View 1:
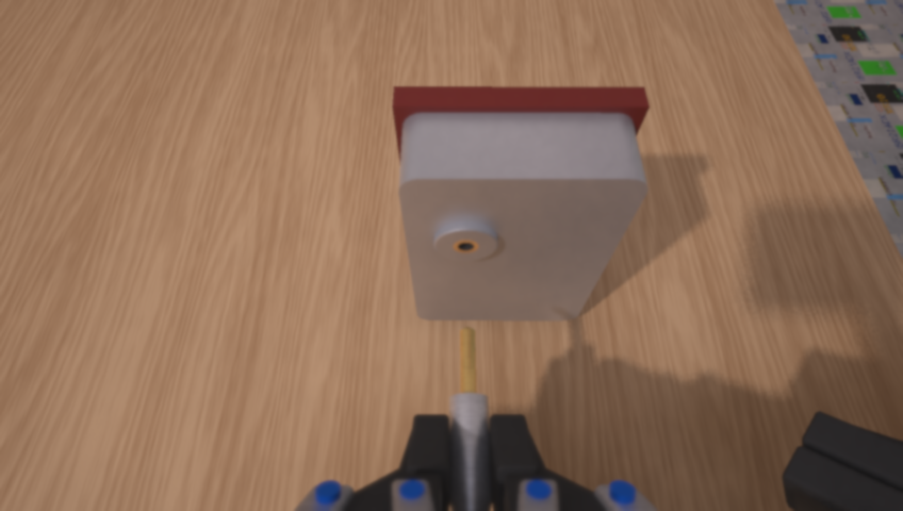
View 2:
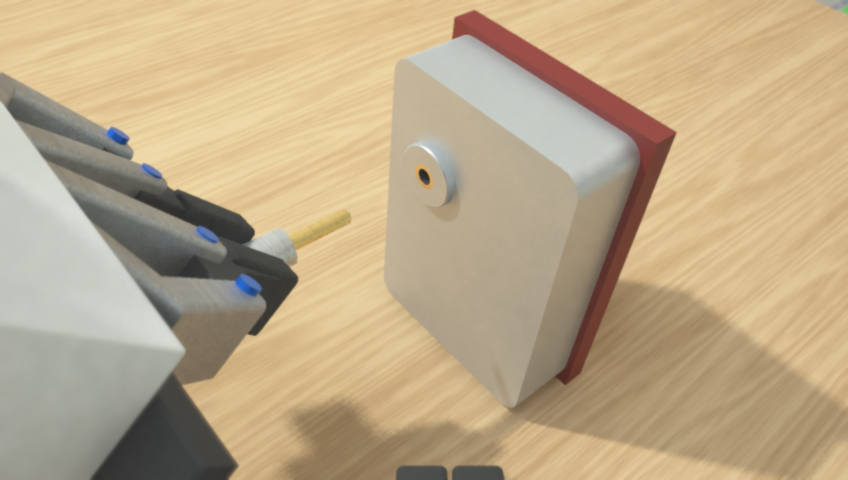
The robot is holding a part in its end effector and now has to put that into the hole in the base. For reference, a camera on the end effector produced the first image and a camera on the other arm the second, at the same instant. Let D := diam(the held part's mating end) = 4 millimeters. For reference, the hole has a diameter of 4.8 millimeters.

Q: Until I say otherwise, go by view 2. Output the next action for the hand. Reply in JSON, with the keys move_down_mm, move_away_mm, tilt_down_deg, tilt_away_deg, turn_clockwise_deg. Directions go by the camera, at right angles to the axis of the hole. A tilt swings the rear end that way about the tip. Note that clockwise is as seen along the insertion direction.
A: {"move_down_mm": -0.2, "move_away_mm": 0.1, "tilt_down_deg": 0, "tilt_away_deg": 0, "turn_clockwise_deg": 0}
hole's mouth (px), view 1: (465, 246)
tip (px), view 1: (467, 328)
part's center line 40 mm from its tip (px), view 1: (470, 496)
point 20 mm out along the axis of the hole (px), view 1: (466, 310)
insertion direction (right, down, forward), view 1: [0.00, -0.87, 0.49]
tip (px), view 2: (348, 215)
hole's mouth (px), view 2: (424, 176)
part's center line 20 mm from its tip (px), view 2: (278, 249)
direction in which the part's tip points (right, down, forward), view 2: [0.76, -0.42, 0.50]
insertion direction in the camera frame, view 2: [0.76, -0.42, 0.50]
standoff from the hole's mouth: 25.1 mm
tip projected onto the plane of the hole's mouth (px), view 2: (424, 177)
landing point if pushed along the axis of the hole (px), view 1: (466, 246)
